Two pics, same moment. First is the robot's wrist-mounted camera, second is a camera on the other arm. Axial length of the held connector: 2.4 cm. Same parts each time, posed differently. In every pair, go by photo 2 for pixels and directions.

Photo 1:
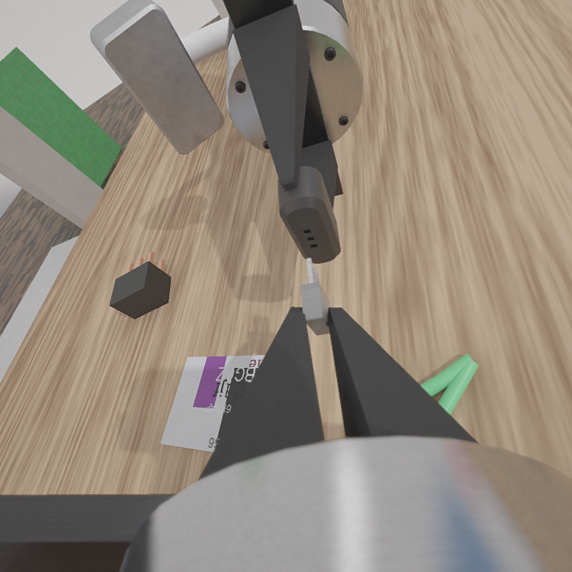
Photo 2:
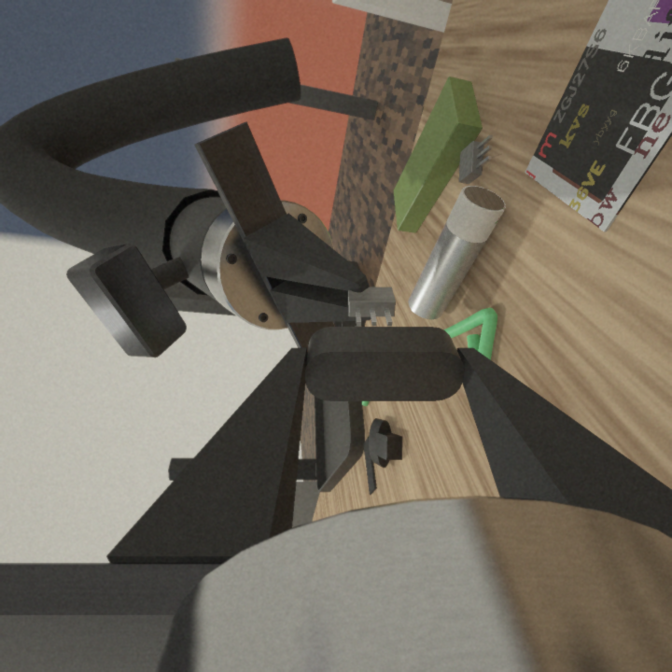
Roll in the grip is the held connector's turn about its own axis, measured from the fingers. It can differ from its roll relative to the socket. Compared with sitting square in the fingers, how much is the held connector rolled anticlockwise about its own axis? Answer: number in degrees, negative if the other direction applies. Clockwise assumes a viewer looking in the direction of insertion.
+20
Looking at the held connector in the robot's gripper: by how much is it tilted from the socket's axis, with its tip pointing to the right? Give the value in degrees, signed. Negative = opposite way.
0
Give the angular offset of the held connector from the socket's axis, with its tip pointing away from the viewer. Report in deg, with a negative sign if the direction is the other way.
0
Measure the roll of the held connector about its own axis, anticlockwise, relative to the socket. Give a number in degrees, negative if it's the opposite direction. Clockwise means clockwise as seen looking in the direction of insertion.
0
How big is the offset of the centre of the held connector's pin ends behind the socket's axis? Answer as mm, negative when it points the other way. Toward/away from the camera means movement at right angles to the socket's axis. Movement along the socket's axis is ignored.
-0.2
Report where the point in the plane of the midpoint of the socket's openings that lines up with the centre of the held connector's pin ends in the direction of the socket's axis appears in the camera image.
(377, 342)
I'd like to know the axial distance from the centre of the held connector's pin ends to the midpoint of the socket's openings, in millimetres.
11.7

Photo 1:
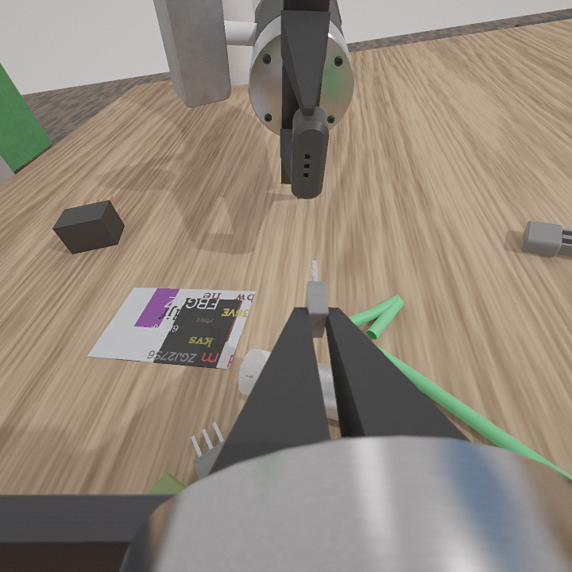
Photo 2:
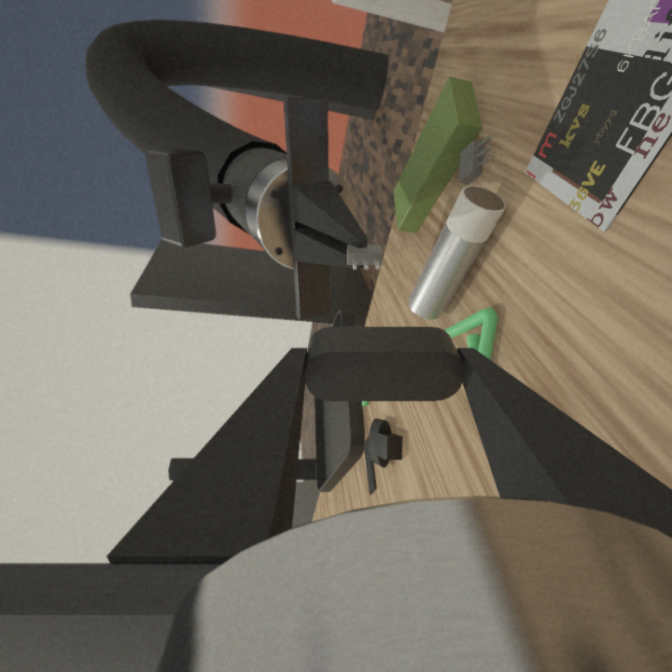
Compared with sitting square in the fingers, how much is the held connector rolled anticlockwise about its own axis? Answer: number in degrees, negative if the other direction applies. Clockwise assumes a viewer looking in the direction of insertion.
0
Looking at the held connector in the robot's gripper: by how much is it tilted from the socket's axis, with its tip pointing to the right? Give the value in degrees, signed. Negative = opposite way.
0
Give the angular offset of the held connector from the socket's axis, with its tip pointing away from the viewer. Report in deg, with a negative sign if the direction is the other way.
0
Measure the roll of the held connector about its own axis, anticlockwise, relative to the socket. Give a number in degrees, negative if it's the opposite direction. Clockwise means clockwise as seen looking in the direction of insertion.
0
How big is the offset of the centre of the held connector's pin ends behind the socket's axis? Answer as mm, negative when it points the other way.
0.0
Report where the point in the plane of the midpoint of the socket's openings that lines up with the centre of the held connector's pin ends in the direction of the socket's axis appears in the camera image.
(378, 343)
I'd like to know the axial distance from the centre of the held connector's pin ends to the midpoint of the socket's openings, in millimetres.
64.5

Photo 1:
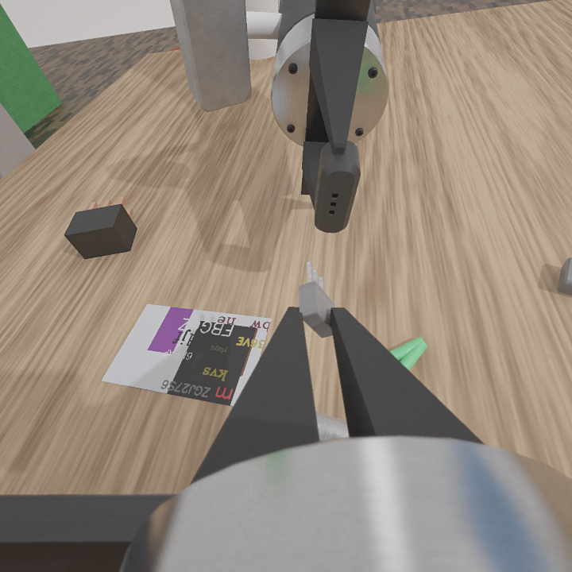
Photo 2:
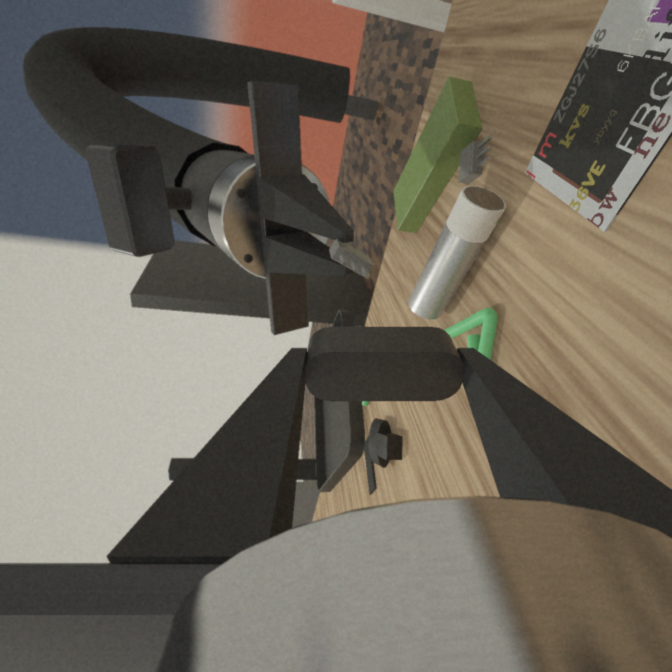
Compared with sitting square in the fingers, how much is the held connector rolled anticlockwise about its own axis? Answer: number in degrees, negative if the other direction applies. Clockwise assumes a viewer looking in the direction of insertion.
+31
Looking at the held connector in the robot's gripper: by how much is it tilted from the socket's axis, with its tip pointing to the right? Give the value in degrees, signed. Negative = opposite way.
+6
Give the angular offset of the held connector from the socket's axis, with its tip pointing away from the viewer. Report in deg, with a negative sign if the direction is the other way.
-2
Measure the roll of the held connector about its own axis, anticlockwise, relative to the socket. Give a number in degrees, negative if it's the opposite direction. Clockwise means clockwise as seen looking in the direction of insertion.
+31
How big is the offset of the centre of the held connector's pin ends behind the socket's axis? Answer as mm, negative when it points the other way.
-9.0
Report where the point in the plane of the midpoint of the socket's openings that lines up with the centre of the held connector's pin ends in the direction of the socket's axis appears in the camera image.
(360, 318)
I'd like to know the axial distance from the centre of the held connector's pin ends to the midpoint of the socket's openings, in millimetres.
39.4
